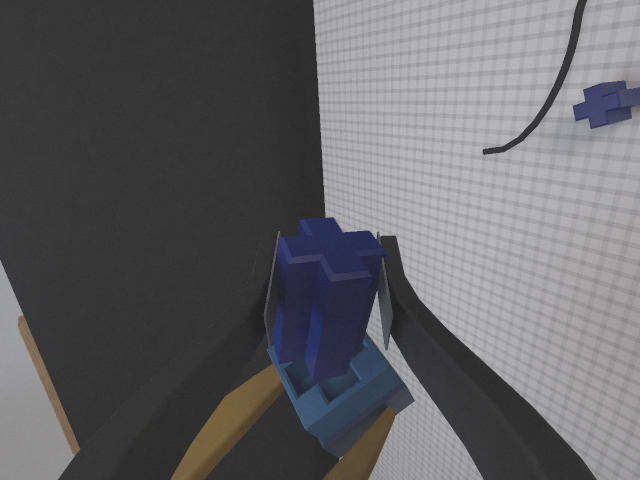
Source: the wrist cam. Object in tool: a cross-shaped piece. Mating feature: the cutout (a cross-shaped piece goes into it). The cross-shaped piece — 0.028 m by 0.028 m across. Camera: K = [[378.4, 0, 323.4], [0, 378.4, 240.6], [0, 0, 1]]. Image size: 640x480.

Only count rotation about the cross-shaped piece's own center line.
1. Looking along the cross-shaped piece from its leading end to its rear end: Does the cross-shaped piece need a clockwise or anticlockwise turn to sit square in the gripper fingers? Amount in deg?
Anticlockwise, 19 degrees
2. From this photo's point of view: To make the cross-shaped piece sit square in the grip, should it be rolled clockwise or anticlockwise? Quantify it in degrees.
Clockwise, 19 degrees
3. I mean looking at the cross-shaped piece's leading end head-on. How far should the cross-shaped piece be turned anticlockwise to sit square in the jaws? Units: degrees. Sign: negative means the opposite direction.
19
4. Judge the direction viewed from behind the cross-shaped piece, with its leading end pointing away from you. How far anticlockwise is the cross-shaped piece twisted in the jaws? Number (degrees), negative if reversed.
19
